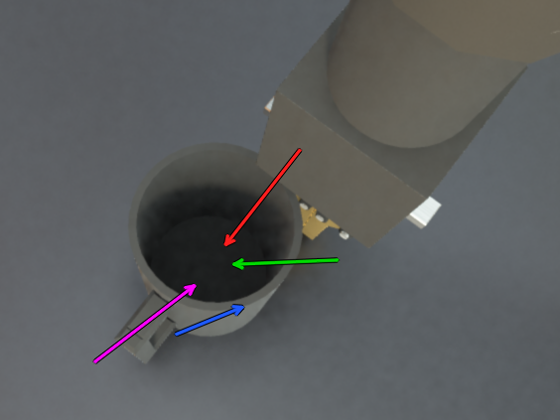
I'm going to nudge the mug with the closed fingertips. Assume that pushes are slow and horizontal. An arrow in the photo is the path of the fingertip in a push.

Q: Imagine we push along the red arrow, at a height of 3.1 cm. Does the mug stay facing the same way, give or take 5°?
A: Yes.
